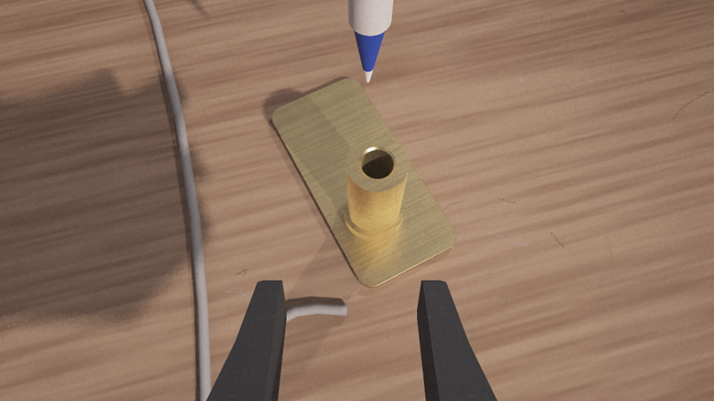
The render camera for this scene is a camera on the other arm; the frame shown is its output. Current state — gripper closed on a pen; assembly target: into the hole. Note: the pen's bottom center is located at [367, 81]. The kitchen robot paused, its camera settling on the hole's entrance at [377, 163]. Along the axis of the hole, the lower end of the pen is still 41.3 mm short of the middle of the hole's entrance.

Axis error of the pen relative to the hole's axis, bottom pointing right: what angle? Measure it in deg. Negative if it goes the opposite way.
0.0
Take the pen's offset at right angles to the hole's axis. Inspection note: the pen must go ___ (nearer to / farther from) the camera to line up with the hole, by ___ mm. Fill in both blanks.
Nearer to, 2.1 mm
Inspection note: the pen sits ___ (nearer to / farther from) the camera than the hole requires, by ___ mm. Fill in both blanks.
Farther from, 2.1 mm
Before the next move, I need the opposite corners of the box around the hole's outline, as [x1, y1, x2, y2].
[361, 148, 393, 178]
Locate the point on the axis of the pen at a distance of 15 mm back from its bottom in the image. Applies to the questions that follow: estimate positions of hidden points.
[369, 41]
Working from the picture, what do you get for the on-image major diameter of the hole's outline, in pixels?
33 px
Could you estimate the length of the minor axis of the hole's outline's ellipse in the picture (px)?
29 px
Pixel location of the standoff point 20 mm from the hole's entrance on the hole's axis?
[380, 131]
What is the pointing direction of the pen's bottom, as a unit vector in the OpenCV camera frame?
[0.01, 0.39, 0.92]
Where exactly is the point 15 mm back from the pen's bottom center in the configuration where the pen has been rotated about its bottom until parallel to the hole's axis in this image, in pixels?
[369, 41]
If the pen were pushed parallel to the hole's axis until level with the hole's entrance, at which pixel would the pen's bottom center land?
[364, 156]
